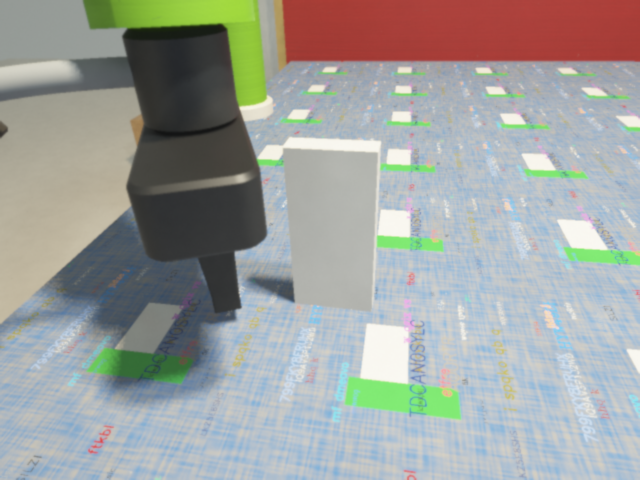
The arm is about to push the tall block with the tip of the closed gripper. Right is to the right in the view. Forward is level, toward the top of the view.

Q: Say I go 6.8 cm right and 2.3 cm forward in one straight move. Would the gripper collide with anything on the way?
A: Yes.
